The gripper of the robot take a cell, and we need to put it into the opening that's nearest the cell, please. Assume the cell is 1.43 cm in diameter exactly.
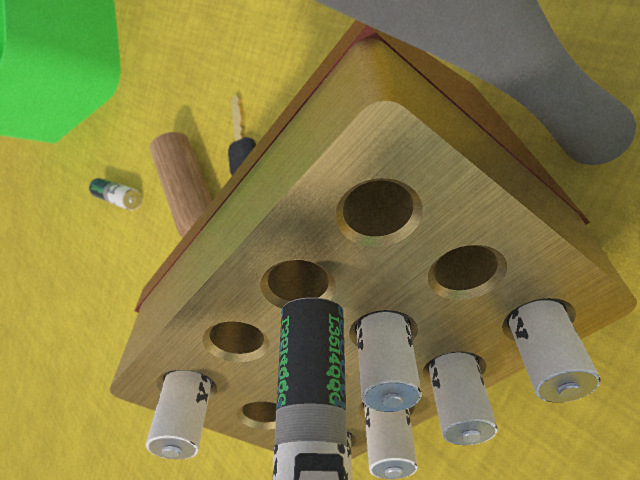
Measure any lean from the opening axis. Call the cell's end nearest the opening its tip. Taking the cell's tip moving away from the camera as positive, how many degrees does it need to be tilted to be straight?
15°
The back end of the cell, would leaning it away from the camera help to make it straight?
No
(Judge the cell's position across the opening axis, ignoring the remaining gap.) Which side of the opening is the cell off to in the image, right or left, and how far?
Right, 3.6 mm
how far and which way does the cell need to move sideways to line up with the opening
3.6 mm left
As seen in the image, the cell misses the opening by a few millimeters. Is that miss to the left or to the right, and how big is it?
To the right, 3.6 mm
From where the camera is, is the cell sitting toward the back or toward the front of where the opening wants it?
front
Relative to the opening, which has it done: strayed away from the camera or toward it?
toward
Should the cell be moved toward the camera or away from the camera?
away from the camera
